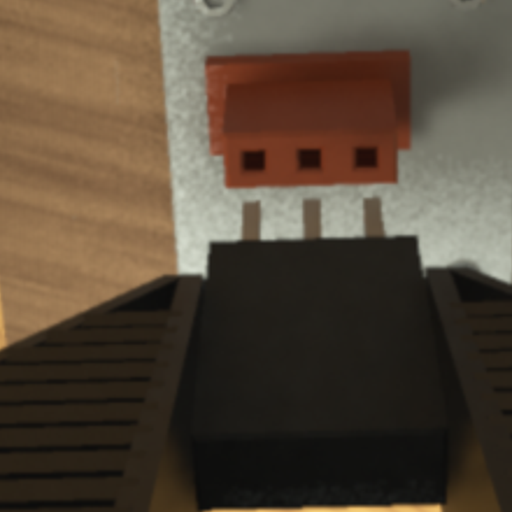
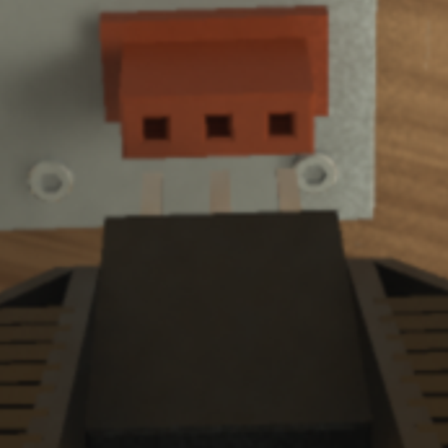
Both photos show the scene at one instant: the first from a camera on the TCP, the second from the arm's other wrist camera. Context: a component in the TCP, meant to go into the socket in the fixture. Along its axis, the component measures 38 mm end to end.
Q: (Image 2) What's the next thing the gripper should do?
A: It's lined up and straight, so push it straight in.

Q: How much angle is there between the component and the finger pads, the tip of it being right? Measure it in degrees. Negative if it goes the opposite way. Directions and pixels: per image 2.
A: 0

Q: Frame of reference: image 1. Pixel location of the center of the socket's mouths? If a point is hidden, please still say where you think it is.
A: (310, 160)

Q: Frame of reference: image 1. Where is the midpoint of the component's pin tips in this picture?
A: (311, 207)

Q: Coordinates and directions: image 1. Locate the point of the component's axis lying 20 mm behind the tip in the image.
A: (315, 329)

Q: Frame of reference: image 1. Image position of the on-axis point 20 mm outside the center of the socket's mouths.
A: (313, 268)

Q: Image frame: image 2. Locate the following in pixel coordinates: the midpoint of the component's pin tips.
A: (219, 179)

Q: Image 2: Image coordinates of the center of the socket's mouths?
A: (217, 128)

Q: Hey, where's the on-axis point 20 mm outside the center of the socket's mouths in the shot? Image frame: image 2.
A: (221, 247)

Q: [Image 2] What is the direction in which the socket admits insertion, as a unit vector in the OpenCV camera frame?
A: [0.01, -0.44, 0.90]

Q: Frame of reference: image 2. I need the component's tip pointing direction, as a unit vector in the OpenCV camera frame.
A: [0.01, -0.44, 0.90]

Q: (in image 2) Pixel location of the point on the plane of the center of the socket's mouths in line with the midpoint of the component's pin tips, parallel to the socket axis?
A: (217, 127)

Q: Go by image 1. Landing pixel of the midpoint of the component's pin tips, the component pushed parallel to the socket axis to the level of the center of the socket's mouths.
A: (310, 160)
